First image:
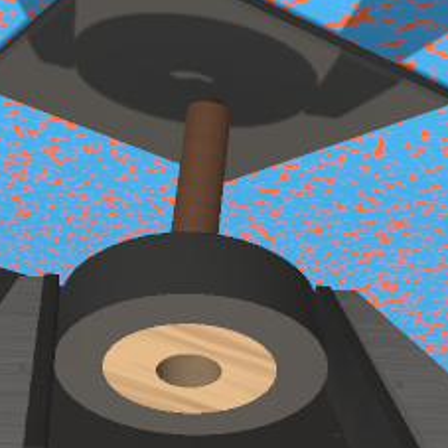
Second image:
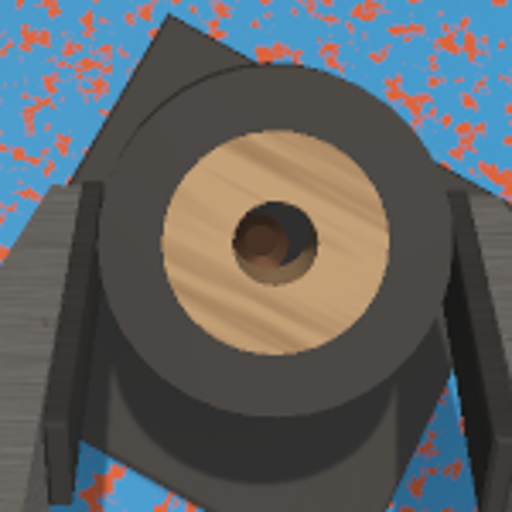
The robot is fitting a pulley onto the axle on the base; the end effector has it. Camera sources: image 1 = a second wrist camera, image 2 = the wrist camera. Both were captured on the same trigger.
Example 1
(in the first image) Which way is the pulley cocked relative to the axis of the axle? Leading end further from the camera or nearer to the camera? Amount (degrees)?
Further, 20 degrees
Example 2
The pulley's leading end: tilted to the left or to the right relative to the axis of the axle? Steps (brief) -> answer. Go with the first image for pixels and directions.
Leading end at (186, 307)
10 mm back along its center line: (188, 367)
If it were straight, that would be at (178, 373)
The difference has a component of 9.1 px to the right
At about 6.63 px/mm, that's 9.1 / 6.63 = 1.4 mm
Its back end leans asin(1.4 / 10) = 8° that way, so its leading end points to the left
Answer: Left
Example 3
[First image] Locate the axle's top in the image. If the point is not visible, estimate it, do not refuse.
(191, 260)
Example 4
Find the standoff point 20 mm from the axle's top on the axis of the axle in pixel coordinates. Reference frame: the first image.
(175, 392)
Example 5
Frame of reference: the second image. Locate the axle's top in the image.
(260, 240)
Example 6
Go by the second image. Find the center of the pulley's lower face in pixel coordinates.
(269, 228)
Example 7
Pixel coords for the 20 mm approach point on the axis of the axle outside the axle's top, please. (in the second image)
(291, 208)
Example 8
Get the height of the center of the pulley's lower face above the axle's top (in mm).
7.4 mm
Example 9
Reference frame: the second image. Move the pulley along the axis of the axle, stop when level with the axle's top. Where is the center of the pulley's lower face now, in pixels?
(259, 239)
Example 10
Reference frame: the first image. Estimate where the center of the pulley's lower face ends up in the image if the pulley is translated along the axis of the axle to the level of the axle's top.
(192, 261)
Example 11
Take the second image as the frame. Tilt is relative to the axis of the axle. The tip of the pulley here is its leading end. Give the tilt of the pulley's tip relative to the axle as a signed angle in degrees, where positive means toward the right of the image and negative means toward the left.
+7°
